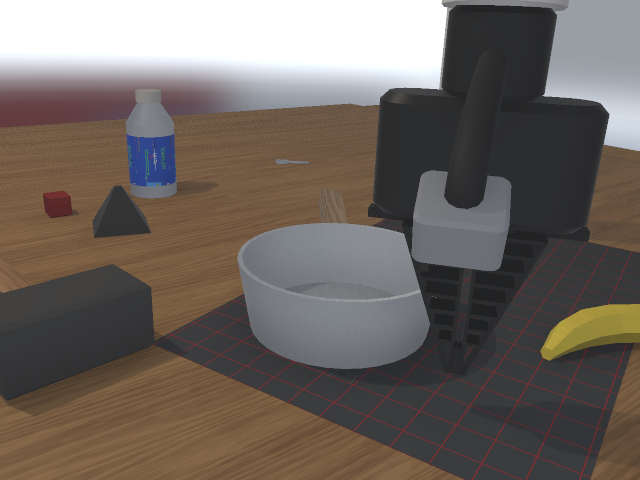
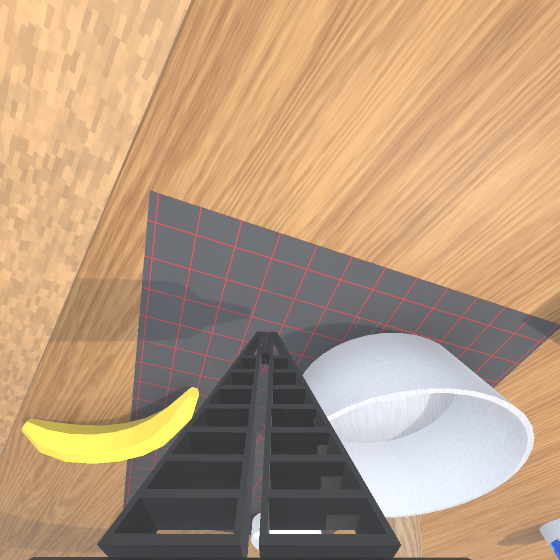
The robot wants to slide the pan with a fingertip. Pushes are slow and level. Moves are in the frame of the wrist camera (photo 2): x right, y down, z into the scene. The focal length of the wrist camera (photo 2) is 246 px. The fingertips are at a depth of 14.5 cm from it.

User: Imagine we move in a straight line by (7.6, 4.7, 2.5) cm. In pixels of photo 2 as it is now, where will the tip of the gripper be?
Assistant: (379, 396)

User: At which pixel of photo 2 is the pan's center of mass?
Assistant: (385, 422)

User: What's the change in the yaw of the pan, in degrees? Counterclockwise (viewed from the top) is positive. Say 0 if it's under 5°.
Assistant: -16

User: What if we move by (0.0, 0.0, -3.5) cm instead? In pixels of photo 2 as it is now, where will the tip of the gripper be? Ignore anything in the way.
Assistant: (262, 355)

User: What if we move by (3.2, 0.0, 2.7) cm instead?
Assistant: (314, 328)

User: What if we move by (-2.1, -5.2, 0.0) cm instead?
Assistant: (231, 250)
